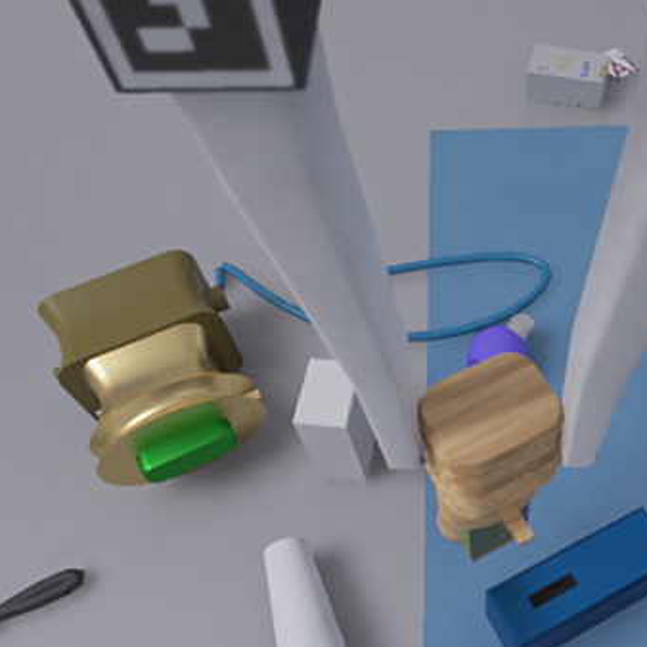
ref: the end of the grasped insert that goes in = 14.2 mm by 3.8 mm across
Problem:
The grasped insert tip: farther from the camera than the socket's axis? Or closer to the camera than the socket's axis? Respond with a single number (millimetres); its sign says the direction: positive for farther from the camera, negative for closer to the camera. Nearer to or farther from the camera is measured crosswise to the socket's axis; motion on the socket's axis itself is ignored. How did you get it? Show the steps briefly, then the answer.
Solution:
Tip at (492, 545), socket at (552, 590)
Gap along the axis ≈ 10.6 mm
Pushed straight in, it lands at (492, 557)
Its miss has a component of 25.6 px farther from the camera
Scale that way ≈ 3.4 px/mm
Offset = 25.6 / 3.4 = 7.5 mm
Answer: 7.5
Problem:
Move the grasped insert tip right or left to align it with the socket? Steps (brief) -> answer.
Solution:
Tip at (492, 545), socket at (552, 590)
Gap along the axis ≈ 10.6 mm
Pushed straight in, it lands at (492, 557)
Its miss has a component of 63.6 px left
Scale that way ≈ 3.5 px/mm
Offset = 63.6 / 3.5 = 18.2 mm
Answer: right
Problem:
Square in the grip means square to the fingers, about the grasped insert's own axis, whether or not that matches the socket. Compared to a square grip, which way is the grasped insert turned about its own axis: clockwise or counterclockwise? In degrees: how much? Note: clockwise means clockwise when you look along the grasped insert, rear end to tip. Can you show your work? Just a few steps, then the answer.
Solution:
Across its tip, its midline runs from (470, 556) to (513, 534)
Square in the fingers, that would run from (467, 545) to (516, 545)
So it's rolled about 28° counterclockwise
Answer: counterclockwise, 28°
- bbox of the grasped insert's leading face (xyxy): [467, 528, 516, 562]
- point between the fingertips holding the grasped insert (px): (490, 438)
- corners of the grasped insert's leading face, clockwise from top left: (467, 551), (510, 528), (516, 539), (473, 562)
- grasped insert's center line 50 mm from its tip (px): (491, 467)
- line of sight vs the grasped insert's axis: 20°
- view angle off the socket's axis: 17°
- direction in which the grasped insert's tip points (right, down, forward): [0.01, 0.50, 0.87]
